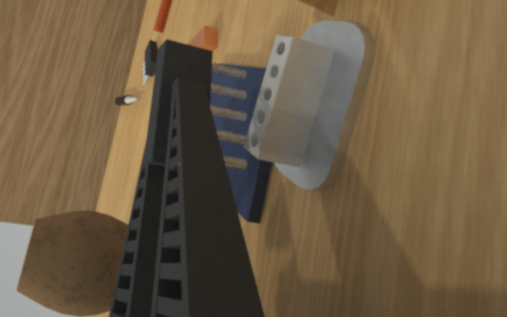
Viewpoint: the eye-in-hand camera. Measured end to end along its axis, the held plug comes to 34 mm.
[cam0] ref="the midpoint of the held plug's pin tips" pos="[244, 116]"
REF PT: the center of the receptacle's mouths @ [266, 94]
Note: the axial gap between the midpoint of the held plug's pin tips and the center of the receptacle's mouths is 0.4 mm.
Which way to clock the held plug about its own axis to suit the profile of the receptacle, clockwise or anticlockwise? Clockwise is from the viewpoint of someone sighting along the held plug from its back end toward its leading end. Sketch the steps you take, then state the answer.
Across its leading end, its midline runs from [244, 71] to [244, 168]
Matched to the receptacle, that would run from [256, 70] to [231, 162]
So it's rolled about 28° anticlockwise
So: Clockwise
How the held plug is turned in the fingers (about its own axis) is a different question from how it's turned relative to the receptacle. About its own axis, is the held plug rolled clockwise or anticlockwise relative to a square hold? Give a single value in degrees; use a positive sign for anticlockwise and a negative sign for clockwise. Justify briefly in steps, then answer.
Across its leading end, its midline runs from [244, 71] to [244, 168]
Square in the fingers, that would run from [239, 75] to [250, 167]
So it's rolled about 12° clockwise
So: -12
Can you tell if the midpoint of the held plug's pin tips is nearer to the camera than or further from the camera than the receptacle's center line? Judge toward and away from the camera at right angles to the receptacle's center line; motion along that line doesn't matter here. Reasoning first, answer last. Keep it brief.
Leading end at [244, 116], receptacle at [266, 94]
Gap along the axis ≈ 0.4 mm
Pushed straight in, it lands at [245, 117]
Its miss has a component of 16.8 px further from the camera
Scale that way ≈ 1.67 px/mm
Offset = 16.8 / 1.67 = 10.1 mm
So: Further
